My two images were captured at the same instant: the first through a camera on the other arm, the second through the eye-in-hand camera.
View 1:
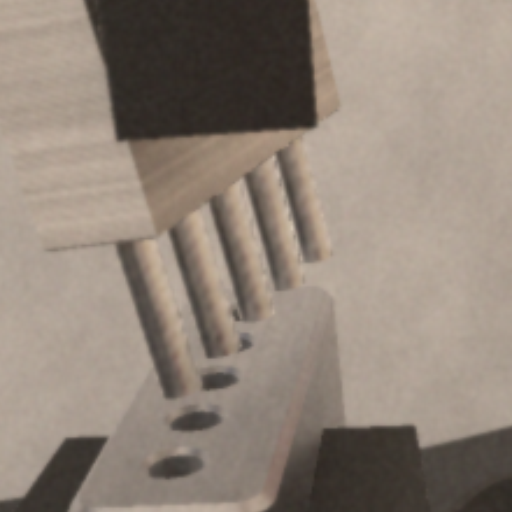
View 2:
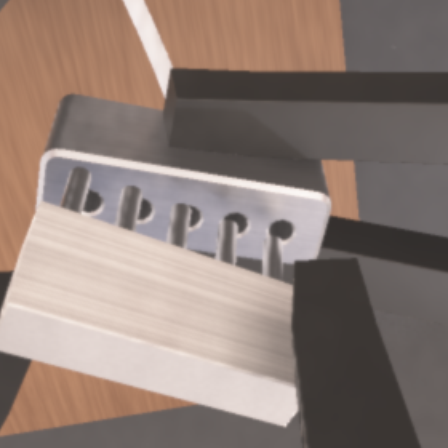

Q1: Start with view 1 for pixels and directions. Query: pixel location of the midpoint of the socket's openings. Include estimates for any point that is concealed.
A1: (213,377)

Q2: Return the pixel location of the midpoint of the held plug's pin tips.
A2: (258,315)

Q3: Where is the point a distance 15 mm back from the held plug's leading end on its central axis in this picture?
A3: (211,152)

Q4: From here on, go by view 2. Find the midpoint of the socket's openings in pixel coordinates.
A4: (187,218)

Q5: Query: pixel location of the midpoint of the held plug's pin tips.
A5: (181,210)

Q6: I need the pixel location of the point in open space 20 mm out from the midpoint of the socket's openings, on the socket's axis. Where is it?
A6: (185,288)

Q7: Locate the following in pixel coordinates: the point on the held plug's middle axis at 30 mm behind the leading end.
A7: (161,351)

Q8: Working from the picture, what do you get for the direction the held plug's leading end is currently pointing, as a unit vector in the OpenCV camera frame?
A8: [-0.09, -0.67, 0.74]

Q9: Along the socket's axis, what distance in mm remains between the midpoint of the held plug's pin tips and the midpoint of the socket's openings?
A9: 5.2 mm

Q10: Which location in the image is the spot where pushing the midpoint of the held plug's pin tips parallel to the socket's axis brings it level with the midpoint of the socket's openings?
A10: (181,194)

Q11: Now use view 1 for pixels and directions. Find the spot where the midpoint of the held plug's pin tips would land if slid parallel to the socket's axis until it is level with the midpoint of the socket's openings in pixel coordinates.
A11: (265,368)

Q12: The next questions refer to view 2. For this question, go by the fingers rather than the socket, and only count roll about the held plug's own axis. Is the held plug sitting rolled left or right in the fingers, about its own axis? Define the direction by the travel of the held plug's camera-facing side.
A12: Right

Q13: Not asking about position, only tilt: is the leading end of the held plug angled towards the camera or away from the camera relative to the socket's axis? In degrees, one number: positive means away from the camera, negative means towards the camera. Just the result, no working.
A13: -8

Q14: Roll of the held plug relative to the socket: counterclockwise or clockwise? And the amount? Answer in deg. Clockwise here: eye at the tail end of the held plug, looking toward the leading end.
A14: Clockwise, 12°

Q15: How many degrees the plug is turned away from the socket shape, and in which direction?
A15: 12° clockwise

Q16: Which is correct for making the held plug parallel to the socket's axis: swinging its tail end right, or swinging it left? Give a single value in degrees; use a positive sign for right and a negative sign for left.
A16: 4

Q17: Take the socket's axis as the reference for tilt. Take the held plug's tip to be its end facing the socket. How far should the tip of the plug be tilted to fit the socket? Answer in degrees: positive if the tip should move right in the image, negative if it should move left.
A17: -4°

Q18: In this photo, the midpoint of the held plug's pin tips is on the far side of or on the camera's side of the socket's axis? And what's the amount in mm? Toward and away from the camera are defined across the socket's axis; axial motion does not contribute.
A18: Camera's side, 4.5 mm

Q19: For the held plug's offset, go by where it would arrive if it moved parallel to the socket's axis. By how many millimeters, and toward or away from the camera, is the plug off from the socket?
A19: 4.5 mm toward the camera.

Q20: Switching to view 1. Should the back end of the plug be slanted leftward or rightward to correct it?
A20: It should be slanted rightward.

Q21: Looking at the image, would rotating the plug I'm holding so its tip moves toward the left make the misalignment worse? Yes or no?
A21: No
